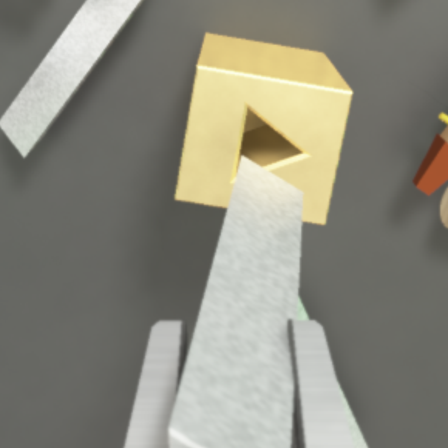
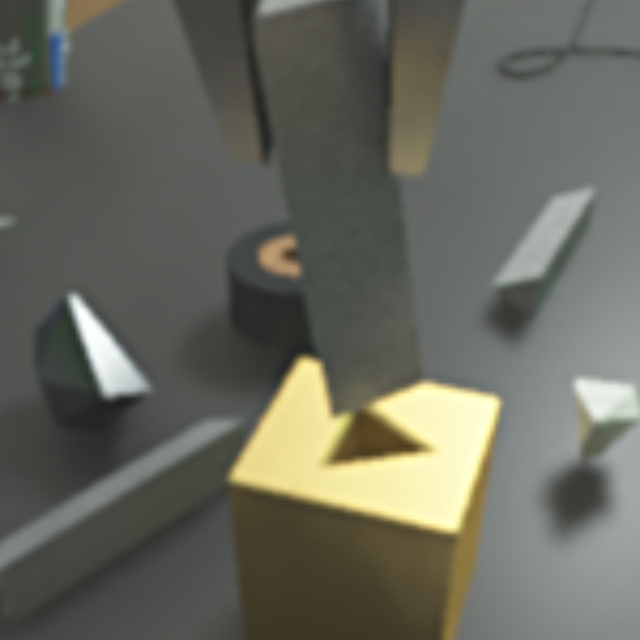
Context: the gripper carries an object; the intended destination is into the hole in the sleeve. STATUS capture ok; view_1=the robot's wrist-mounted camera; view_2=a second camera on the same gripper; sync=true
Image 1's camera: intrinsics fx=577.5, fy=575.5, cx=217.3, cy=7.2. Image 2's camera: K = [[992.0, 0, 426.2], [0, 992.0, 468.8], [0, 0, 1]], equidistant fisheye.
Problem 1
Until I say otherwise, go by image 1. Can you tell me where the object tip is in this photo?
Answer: [262, 188]
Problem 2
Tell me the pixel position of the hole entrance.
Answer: [262, 147]
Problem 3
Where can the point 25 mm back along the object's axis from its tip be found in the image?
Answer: [247, 268]
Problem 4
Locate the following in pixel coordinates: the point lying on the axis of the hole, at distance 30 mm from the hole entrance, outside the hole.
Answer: [271, 210]
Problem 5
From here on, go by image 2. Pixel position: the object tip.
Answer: [366, 387]
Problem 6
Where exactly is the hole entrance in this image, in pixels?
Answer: [371, 436]
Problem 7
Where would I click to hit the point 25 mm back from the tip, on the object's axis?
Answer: [342, 247]
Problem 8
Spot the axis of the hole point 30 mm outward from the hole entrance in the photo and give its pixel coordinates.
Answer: [378, 272]
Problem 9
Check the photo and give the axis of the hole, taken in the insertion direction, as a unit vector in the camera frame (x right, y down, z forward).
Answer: [-0.07, 0.74, 0.67]
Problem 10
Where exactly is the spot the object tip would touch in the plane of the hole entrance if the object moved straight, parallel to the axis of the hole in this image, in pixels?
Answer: [364, 452]
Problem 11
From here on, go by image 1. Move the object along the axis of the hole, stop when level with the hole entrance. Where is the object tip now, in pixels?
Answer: [259, 163]
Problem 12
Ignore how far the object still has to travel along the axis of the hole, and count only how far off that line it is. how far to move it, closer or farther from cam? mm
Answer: closer, 3.8 mm
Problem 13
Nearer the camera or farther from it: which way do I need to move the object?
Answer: Nearer the camera.
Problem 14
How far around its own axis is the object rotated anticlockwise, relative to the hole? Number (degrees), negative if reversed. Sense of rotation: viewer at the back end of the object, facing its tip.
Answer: 10
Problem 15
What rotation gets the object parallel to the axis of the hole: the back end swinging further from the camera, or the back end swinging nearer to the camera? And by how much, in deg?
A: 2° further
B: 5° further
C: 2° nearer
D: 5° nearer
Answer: D
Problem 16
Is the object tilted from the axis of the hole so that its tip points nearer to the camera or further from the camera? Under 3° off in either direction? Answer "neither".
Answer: nearer
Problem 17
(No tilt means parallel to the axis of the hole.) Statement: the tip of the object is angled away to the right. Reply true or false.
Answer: true
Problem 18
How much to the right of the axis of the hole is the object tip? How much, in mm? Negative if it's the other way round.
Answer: -1.1
